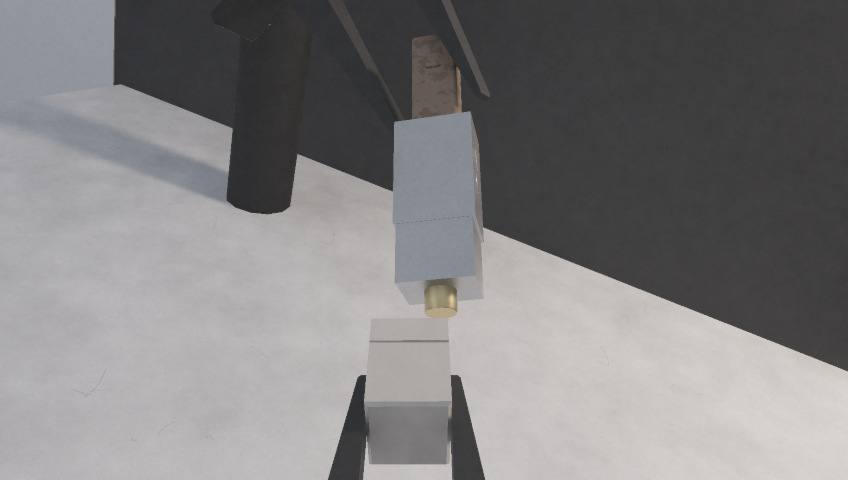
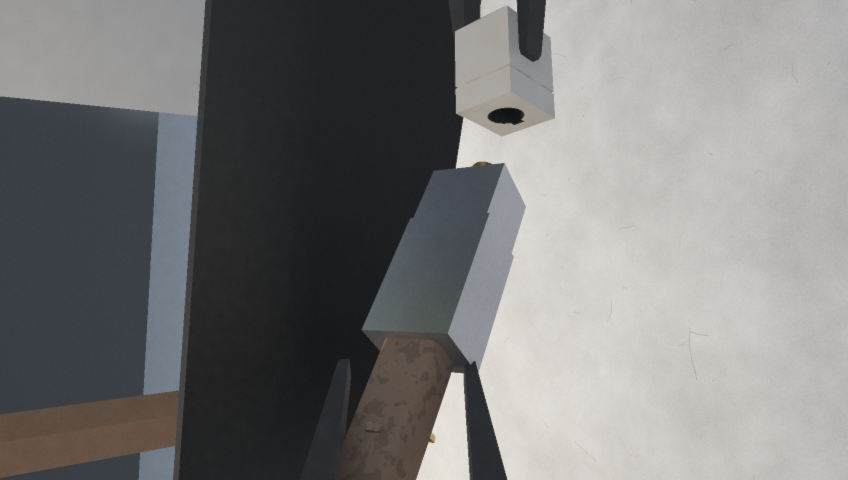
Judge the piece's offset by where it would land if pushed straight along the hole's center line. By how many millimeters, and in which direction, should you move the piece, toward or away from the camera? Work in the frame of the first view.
0.8 mm toward the camera

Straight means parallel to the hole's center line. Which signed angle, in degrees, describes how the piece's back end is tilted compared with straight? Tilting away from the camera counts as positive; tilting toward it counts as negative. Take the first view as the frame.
-28°

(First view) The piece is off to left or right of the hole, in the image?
Right
